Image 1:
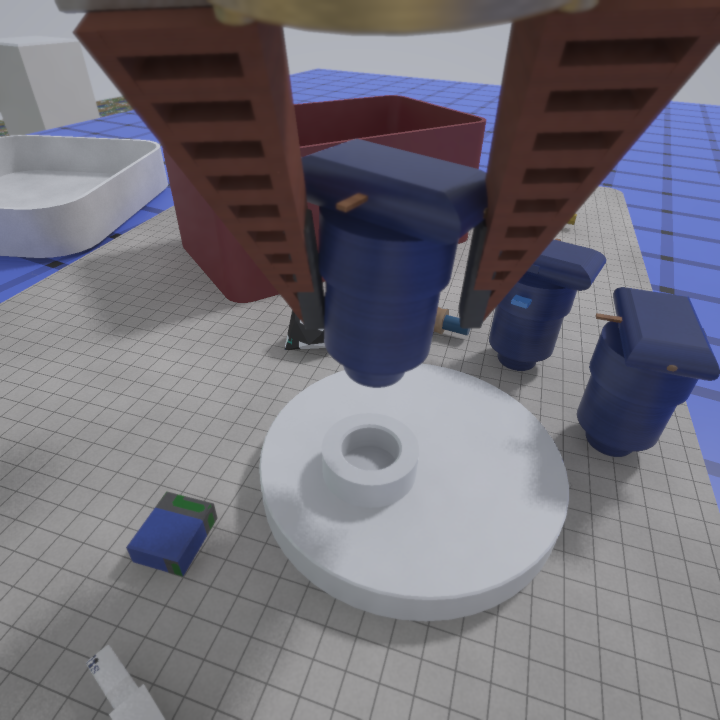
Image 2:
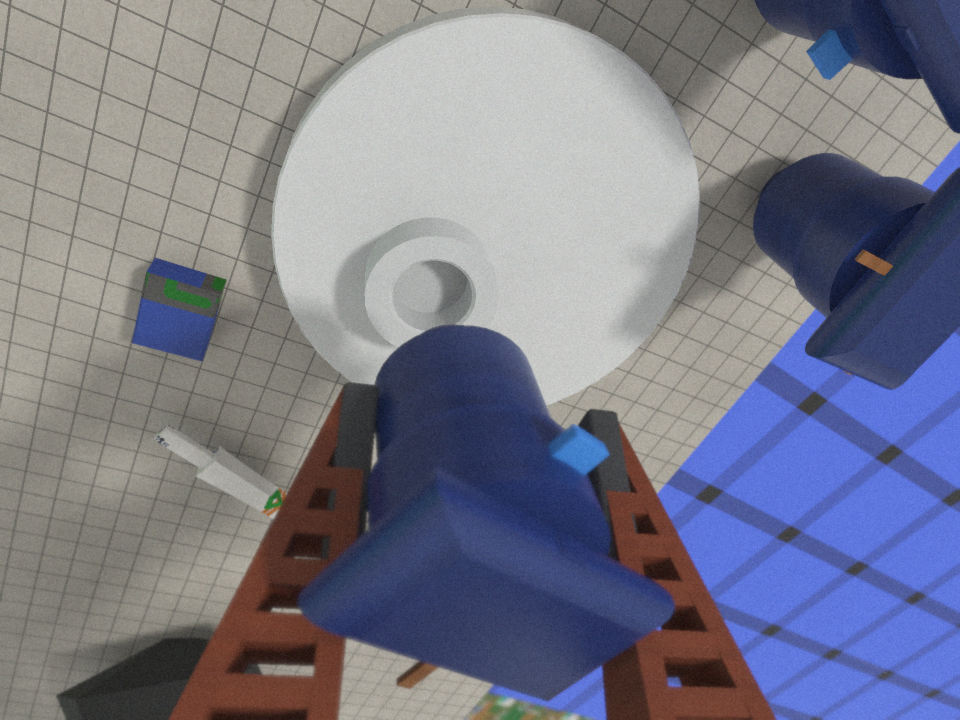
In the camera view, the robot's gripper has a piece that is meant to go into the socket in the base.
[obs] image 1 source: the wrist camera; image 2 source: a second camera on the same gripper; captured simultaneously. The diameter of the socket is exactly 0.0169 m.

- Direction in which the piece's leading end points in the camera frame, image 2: [-0.17, -0.59, 0.79]
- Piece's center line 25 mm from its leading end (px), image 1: (383, 284)
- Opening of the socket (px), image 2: (432, 298)
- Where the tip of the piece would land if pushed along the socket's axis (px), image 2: (435, 288)

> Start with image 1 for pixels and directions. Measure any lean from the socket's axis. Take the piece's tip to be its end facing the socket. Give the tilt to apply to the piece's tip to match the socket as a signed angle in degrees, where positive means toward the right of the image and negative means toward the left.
+2°
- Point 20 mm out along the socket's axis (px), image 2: (441, 351)
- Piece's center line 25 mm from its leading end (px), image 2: (470, 463)
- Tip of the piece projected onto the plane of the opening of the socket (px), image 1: (370, 440)

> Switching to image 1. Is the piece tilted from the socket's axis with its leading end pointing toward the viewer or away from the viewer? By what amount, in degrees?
1° away

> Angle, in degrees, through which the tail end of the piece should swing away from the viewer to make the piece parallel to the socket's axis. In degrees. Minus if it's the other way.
+1
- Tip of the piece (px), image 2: (447, 361)
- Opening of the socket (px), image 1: (370, 446)

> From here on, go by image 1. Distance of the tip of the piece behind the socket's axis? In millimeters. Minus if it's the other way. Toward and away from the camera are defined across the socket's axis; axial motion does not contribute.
+2.4

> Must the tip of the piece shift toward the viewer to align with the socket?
Yes
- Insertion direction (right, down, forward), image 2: [-0.14, -0.56, 0.82]
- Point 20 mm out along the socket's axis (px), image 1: (372, 394)
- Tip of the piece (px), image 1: (374, 368)

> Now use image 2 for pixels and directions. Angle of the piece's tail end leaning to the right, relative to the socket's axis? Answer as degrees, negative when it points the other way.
+2

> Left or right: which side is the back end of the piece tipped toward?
Right
